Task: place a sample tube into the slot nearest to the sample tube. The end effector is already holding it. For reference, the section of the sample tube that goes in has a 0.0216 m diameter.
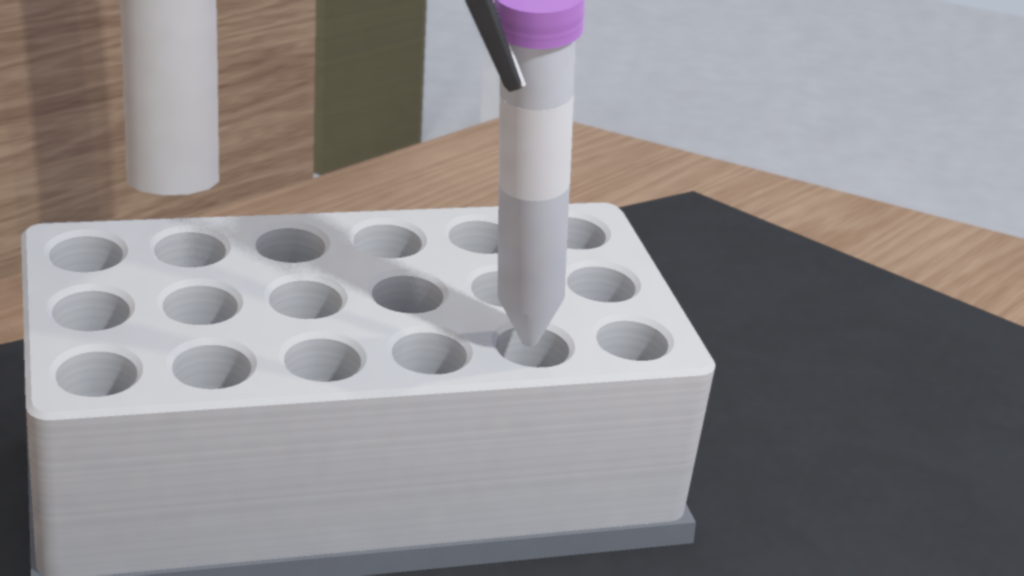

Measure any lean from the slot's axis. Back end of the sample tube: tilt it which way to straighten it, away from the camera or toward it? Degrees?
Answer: Away from the camera, 5°

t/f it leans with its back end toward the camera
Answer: true

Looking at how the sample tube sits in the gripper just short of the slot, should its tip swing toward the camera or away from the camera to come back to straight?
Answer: Its tip should swing 5° toward the camera.

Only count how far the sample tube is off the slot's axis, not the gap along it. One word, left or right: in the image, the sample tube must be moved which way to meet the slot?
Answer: right

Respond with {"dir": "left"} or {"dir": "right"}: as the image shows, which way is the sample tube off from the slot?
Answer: {"dir": "left"}

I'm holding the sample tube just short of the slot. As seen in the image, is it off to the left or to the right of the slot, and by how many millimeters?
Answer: To the left, 1 mm

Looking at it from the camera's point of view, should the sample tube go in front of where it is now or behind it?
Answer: behind

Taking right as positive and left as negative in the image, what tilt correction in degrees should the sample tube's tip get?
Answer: -5°

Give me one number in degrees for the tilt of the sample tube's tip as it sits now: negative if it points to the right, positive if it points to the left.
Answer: -5°
